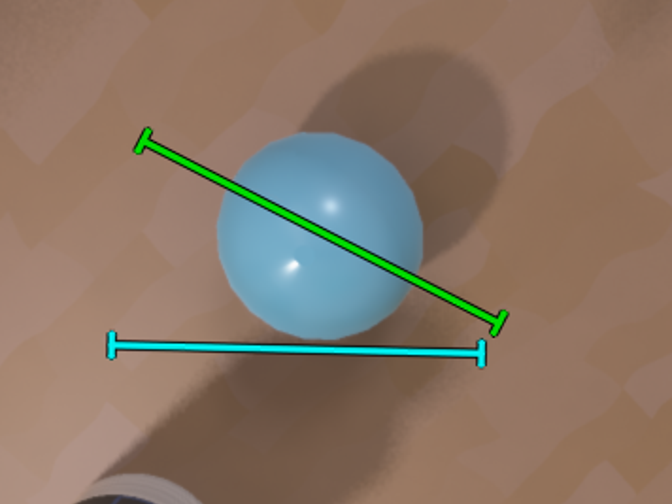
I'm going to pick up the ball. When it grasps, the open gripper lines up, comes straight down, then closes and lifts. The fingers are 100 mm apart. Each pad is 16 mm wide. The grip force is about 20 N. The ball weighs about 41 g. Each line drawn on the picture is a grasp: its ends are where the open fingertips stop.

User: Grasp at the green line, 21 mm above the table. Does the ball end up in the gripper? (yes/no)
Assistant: yes
